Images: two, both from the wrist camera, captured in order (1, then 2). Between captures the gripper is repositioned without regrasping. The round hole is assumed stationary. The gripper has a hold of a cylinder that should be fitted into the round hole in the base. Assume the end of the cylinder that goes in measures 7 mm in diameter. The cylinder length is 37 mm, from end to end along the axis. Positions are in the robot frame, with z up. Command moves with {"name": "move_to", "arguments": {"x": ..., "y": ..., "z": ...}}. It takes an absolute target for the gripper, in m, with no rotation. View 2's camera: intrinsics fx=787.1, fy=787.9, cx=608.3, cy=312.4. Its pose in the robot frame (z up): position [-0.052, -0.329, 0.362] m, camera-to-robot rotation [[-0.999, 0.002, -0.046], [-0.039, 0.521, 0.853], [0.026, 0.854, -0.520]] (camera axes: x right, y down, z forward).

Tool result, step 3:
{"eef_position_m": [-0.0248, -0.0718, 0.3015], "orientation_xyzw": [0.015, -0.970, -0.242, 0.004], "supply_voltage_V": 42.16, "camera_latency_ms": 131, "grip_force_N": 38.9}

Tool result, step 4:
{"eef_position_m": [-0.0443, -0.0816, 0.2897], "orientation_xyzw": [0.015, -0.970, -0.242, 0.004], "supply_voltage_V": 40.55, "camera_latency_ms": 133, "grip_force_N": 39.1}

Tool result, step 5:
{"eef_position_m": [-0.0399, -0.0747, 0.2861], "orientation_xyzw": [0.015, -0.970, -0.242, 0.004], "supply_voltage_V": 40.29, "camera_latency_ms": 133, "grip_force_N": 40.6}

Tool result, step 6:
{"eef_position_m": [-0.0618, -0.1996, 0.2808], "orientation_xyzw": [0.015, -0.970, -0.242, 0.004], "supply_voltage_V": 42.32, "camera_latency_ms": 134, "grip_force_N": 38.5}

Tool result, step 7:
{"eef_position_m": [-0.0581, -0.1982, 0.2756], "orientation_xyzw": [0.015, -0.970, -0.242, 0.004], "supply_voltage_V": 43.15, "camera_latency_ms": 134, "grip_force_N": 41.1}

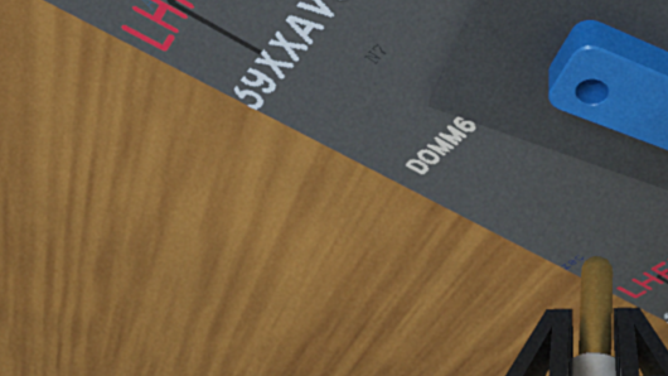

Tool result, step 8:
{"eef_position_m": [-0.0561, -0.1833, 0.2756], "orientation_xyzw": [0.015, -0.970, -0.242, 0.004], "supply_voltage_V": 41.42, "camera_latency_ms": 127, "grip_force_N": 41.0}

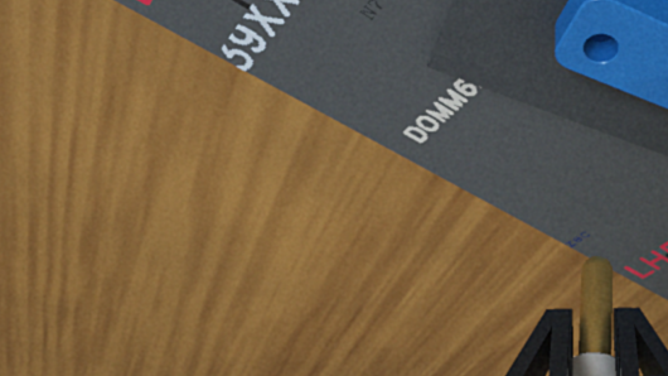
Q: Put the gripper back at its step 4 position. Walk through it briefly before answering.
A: Now at [-0.0561, -0.1833, 0.2756]
Move by [0.0118, 0.1017, 0.0141]
x: -0.0561 + 0.0118 = -0.0443
y: -0.1833 + 0.1017 = -0.0816
z: 0.2756 + 0.0141 = 0.2897
=> {"name": "move_to", "arguments": {"x": -0.0443, "y": -0.0816, "z": 0.2897}}
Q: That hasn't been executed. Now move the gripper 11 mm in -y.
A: {"name": "move_to", "arguments": {"x": -0.0561, "y": -0.1943, "z": 0.2756}}
